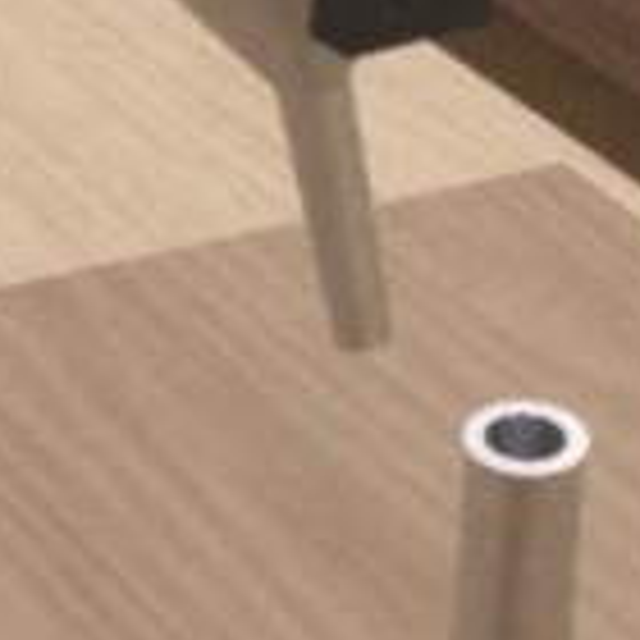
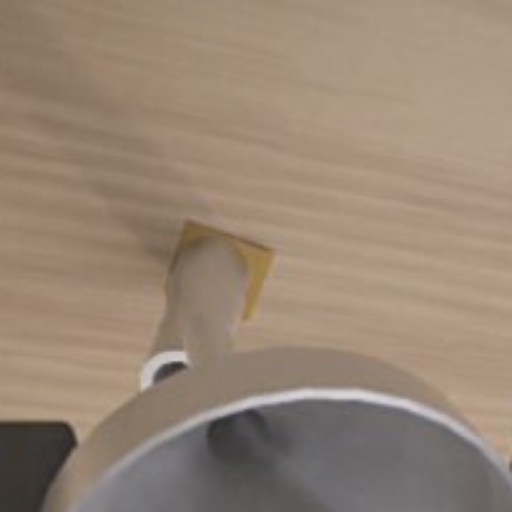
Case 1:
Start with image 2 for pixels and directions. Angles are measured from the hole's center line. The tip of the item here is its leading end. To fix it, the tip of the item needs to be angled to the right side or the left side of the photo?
It needs to be angled to the right side.
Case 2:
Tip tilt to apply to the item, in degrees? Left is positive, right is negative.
-11°
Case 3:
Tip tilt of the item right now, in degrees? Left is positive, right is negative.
+11°
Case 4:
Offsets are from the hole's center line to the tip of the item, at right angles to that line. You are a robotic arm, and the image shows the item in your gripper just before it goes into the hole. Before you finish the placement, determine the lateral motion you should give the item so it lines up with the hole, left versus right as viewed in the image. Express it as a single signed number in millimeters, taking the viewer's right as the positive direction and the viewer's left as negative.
-2.4 mm
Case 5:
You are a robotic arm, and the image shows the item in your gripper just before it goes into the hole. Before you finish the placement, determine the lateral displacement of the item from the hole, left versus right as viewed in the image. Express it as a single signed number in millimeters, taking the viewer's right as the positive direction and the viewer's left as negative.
+2.4 mm
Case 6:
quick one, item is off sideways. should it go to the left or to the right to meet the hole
to the left
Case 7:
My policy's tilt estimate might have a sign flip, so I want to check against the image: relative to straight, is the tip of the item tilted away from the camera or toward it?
The tip is tilted away from the camera.
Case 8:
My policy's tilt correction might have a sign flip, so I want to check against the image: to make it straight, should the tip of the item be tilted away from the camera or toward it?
The tip should be tilted toward the camera.
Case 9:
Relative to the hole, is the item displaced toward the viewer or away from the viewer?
Toward the viewer
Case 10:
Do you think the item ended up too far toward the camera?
Yes
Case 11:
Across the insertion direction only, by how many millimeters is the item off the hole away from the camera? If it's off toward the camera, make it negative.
-26.2 mm
